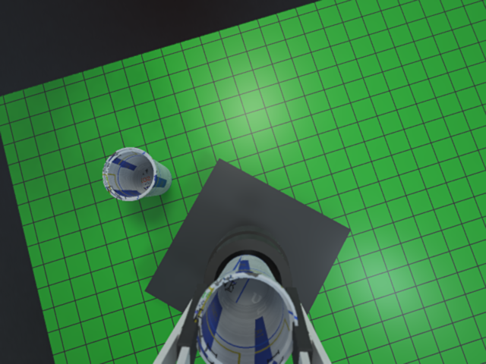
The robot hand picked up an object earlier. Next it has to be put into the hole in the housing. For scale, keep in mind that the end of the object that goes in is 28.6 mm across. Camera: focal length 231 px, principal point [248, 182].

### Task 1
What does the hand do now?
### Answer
It's lined up and straight, so guide it straight in.

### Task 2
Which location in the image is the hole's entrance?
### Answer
[247, 284]

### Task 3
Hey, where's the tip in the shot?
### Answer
[246, 280]

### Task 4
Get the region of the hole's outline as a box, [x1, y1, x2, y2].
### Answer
[214, 249, 281, 319]

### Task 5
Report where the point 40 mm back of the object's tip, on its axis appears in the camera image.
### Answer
[245, 315]

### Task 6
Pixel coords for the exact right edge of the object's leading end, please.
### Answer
[271, 281]

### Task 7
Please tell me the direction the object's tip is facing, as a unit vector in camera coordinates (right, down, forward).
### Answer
[0.00, 0.07, 1.00]

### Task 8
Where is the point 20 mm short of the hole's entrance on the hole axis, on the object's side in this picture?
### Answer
[247, 299]

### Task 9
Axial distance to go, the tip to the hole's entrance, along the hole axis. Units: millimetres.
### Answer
0.2 mm

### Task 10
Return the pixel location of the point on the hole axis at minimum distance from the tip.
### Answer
[247, 284]

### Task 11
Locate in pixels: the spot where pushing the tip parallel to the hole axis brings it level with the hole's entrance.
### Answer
[246, 280]

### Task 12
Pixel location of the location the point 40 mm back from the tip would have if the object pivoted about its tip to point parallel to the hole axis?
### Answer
[245, 315]
